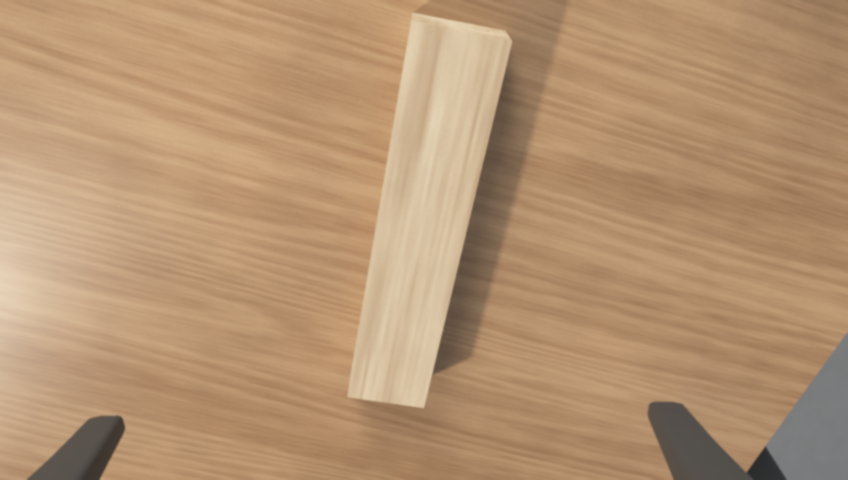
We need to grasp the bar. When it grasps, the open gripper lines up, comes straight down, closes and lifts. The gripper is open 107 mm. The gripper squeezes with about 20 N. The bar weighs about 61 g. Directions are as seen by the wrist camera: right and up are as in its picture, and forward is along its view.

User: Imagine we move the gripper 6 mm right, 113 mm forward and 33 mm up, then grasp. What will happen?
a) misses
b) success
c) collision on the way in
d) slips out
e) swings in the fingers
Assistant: a

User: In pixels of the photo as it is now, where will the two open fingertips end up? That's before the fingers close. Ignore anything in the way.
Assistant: (277, 252) and (562, 244)
